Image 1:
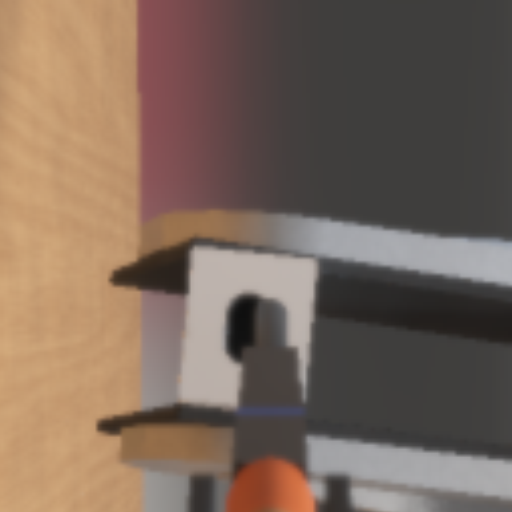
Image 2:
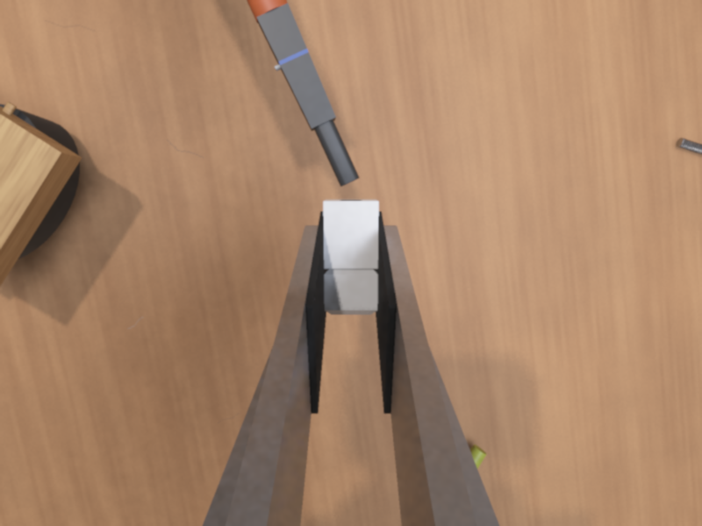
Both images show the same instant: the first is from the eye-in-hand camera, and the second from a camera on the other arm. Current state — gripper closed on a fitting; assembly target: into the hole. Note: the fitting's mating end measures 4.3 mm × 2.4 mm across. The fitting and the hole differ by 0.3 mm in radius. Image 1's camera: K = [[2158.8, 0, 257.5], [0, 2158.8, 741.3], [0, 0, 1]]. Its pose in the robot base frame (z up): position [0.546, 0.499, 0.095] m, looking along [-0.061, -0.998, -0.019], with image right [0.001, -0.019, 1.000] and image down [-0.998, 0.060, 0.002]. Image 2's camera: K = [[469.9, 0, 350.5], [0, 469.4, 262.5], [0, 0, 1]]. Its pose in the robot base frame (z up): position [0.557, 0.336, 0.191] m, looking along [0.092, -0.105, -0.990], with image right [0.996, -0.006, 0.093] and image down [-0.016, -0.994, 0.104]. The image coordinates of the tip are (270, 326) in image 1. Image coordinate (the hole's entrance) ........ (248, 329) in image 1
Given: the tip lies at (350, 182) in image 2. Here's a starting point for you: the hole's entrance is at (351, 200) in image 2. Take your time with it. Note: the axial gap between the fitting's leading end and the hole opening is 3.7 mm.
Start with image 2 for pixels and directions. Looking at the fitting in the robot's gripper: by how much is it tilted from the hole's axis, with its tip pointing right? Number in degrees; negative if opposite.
24.9

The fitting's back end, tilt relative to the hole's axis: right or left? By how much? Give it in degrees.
24.9° left

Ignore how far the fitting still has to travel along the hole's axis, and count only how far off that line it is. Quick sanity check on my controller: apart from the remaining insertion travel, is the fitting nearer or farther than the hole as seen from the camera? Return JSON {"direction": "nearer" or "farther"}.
{"direction": "nearer"}

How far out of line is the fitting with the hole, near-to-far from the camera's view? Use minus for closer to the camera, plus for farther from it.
-1 mm

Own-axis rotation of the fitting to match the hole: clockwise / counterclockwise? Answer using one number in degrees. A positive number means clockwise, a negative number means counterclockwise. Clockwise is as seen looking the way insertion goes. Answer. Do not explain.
5.8

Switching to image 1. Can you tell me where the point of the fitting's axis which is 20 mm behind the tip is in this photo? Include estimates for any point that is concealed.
(270, 422)

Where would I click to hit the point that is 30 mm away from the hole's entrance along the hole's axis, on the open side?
(269, 263)

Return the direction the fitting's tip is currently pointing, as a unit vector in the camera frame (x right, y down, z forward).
[0.01, -0.47, 0.88]

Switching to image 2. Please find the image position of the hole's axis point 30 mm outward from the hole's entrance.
(351, 49)

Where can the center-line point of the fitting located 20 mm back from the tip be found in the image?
(308, 90)

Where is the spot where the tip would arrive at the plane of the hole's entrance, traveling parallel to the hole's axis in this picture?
(350, 200)

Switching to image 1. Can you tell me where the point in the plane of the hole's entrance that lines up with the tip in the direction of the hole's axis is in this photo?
(268, 333)
